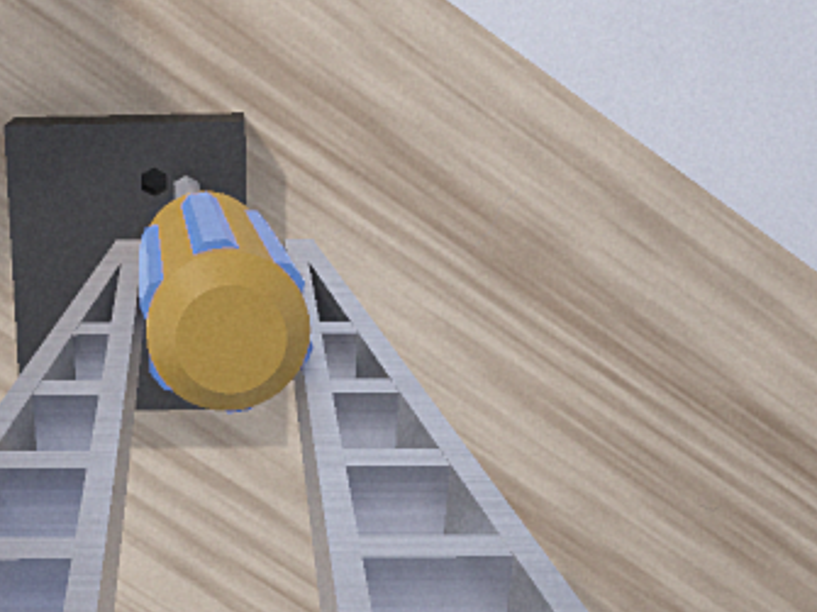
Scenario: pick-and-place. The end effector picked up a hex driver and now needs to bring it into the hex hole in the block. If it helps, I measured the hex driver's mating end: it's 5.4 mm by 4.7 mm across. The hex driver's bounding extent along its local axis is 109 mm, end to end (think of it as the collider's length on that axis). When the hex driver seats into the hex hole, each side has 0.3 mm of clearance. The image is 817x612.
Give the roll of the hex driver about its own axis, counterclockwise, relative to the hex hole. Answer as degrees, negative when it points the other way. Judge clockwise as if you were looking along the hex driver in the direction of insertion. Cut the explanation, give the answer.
-1

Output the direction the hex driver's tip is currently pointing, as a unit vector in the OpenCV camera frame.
[-0.06, -0.15, 0.99]

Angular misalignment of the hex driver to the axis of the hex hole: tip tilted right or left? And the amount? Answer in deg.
4 degrees left

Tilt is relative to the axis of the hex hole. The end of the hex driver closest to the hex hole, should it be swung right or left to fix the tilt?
It should be swung right.

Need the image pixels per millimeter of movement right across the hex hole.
5.0

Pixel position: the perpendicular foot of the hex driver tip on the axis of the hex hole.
[153, 183]

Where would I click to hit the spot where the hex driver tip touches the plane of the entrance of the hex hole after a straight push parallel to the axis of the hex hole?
[186, 187]

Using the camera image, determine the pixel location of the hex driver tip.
[186, 188]

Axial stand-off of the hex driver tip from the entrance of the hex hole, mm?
Can't tell exactly from nearly end-on: roughly 0 to 20 mm. A look from the side would settle it.

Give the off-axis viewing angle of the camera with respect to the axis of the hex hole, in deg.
12

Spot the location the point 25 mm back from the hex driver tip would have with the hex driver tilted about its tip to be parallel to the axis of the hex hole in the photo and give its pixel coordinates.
[182, 217]

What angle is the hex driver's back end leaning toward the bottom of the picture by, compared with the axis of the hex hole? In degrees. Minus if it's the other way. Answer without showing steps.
-3

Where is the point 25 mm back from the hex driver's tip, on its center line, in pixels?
[192, 209]

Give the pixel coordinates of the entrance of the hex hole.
[154, 182]

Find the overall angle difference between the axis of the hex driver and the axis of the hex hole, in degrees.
5
